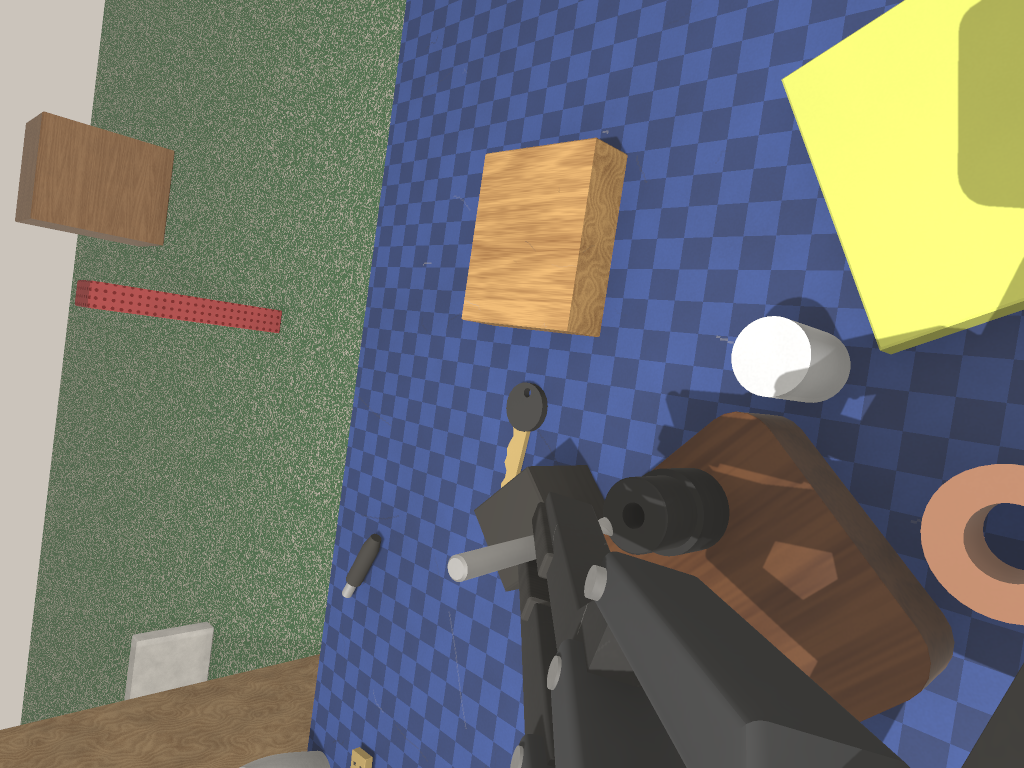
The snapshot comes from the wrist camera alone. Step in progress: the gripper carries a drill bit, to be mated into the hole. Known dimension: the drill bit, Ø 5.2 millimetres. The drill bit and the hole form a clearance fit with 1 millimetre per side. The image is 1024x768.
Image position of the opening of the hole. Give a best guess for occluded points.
[633, 515]
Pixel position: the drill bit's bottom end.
[607, 526]
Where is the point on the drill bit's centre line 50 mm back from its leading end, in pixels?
[485, 560]
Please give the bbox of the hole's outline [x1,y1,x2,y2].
[622, 502, 644, 528]
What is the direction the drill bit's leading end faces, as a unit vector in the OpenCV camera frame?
[0.60, 0.03, 0.80]
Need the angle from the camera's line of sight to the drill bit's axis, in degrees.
31°
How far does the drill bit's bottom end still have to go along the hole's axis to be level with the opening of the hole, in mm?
10.2 mm
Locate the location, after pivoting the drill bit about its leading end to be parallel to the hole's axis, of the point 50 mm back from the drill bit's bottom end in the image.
[465, 545]
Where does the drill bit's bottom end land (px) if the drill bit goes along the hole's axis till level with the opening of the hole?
[630, 523]
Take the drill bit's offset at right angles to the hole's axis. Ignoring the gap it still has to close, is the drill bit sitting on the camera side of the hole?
No
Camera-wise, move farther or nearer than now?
Nearer
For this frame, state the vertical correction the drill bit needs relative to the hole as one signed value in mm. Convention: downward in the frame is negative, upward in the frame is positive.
+2.0 mm
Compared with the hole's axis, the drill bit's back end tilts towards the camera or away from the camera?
towards
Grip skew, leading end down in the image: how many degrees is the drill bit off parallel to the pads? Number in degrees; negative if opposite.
0
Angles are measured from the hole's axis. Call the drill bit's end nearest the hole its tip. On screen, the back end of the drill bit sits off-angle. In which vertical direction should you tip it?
Up
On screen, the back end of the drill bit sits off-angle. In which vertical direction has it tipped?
Down
